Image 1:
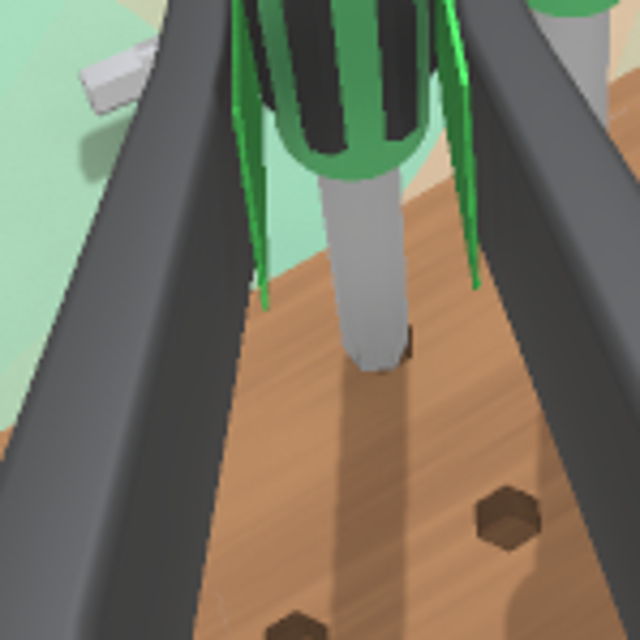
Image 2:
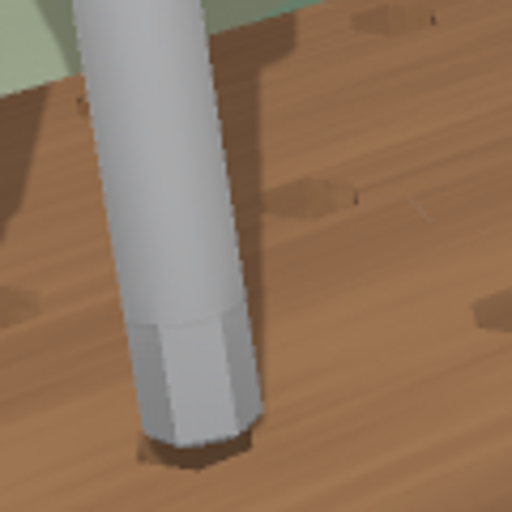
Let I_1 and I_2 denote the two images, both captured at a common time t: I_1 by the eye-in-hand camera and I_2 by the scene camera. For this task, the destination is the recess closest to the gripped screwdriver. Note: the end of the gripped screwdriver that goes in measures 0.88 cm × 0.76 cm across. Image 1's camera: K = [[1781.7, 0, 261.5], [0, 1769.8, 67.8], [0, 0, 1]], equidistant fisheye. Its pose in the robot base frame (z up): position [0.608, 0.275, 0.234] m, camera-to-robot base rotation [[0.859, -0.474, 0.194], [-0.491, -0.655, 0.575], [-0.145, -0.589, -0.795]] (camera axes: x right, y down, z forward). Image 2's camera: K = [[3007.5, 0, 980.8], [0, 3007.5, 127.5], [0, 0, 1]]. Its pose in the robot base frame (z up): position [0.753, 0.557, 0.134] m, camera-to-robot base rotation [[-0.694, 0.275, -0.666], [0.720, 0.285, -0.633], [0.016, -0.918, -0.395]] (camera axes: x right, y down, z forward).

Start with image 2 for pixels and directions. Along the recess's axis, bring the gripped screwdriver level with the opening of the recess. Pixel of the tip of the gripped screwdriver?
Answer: (205, 436)
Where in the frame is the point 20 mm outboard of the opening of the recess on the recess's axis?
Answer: (170, 197)
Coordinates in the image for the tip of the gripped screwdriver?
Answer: (204, 428)
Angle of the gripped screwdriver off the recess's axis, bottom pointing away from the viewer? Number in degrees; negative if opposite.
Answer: -7.7
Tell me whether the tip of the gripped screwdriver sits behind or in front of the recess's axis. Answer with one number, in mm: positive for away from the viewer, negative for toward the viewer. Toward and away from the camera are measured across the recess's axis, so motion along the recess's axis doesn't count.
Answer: 0
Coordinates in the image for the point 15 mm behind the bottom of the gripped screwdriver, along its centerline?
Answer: (174, 240)
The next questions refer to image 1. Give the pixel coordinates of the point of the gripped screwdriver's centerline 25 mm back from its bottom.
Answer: (369, 274)
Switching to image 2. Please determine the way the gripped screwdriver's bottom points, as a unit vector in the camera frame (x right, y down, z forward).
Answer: [0.07, 0.95, 0.29]
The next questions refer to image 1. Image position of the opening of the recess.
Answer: (381, 344)
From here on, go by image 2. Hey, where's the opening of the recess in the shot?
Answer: (195, 440)
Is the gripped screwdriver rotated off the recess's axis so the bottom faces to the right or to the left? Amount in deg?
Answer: 3.1 deg right
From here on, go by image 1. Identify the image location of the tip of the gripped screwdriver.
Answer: (376, 344)
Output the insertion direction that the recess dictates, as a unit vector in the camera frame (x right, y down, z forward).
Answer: [0.15, 0.59, 0.80]
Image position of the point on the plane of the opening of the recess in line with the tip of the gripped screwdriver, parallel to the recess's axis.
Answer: (376, 346)
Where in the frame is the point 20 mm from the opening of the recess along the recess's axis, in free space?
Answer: (367, 270)
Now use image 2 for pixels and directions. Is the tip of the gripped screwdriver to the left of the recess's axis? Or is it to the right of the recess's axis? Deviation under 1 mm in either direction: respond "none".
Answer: none
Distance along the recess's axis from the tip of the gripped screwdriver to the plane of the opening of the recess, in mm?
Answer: 1 mm
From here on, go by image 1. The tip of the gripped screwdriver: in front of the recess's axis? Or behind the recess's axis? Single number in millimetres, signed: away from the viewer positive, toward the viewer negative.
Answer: 0
